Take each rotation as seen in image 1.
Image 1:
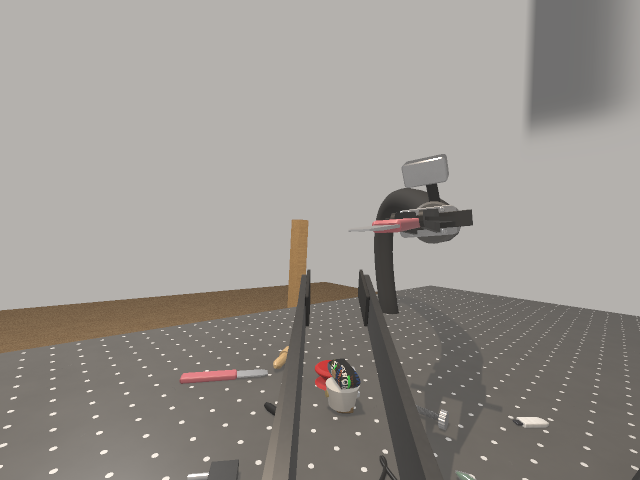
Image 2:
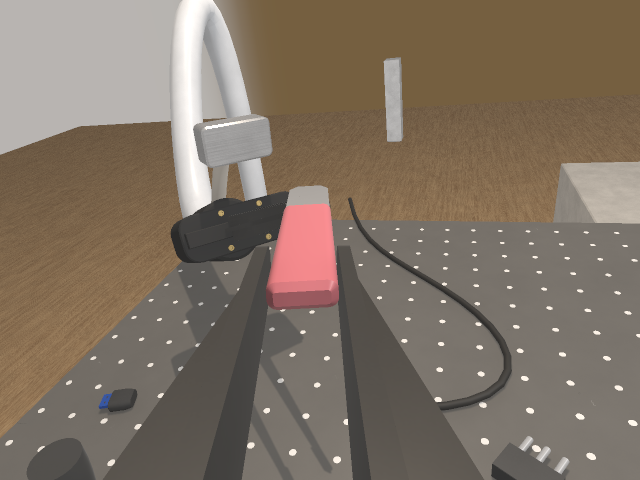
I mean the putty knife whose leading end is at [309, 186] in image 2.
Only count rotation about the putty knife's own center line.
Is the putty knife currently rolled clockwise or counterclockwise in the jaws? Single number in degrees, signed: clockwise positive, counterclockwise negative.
3

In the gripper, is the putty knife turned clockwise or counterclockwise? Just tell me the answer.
Clockwise
